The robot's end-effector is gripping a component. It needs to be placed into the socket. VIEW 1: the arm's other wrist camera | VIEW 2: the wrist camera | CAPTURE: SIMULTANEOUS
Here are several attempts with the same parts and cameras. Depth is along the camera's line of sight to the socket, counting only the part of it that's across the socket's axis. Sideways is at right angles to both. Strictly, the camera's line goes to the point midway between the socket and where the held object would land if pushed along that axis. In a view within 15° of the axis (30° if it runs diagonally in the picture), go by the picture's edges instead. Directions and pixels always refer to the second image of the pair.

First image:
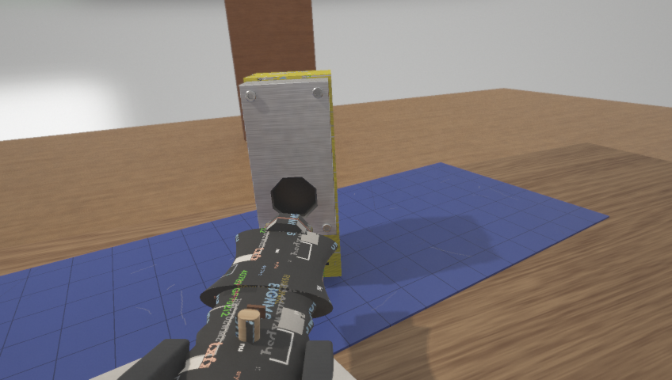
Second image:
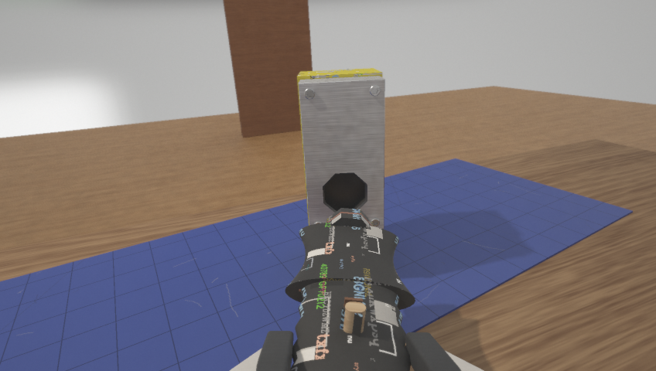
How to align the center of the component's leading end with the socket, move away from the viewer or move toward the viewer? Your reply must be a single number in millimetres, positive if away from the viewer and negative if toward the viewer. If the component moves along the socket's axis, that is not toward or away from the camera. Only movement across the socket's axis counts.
-6.0
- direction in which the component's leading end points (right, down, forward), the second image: [0.03, -0.37, 0.93]
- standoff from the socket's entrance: 30.6 mm

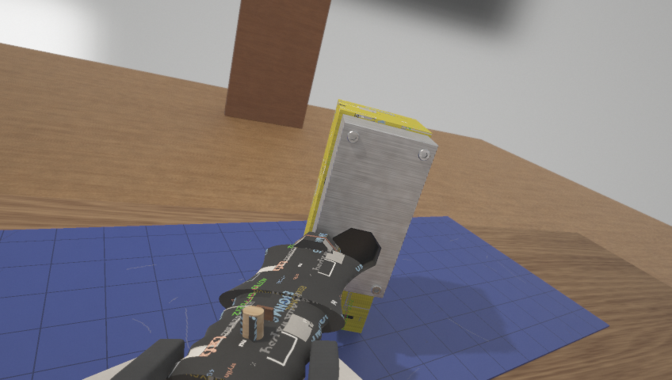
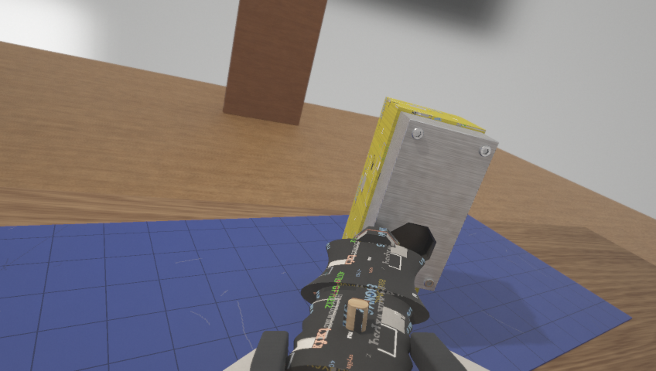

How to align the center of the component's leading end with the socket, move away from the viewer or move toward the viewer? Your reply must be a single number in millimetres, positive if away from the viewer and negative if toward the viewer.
7.9

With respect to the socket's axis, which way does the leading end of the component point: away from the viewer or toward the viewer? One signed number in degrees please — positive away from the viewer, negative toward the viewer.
12
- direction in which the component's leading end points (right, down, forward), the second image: [0.20, -0.24, 0.95]
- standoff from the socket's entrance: 3.6 mm

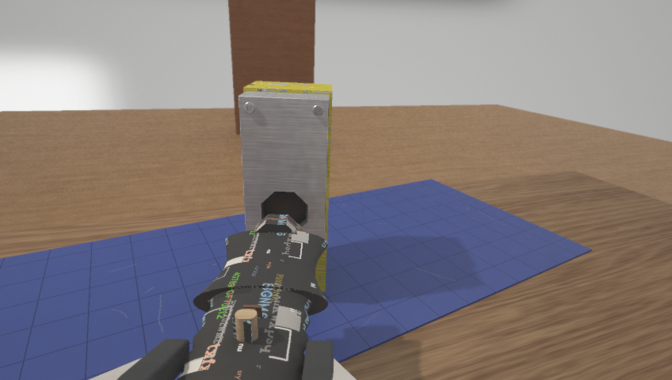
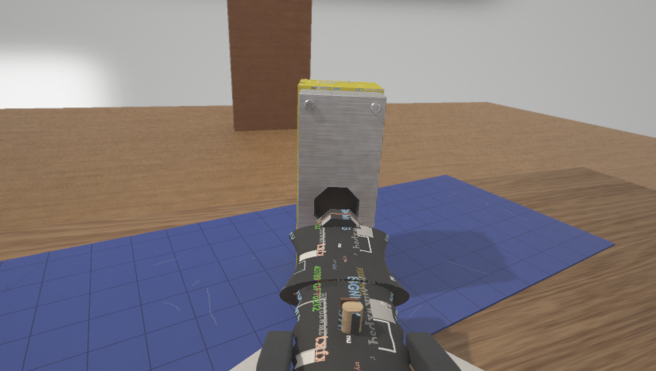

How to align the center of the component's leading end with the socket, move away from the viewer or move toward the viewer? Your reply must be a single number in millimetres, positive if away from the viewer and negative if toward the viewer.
0.0

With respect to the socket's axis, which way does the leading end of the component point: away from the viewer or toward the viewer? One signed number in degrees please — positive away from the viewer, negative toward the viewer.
0
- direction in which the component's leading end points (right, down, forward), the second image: [-0.03, -0.37, 0.93]
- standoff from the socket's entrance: 25.3 mm
